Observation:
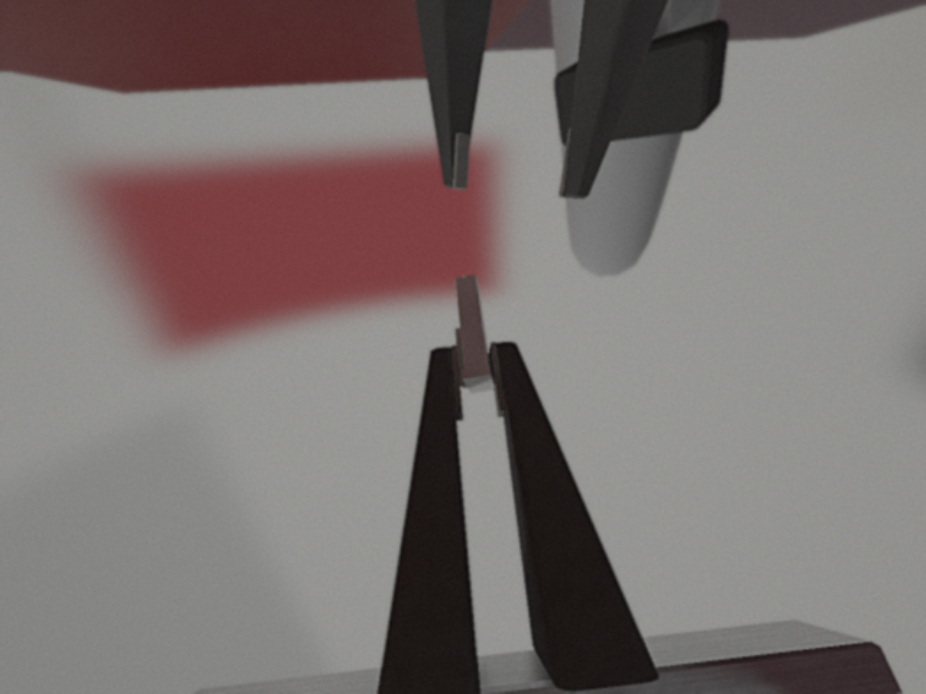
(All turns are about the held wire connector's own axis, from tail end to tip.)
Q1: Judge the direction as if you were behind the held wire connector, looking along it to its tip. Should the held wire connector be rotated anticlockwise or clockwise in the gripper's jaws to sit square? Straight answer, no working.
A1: Clockwise
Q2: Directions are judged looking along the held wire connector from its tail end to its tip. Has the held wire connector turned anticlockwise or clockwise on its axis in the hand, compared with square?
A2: Anticlockwise
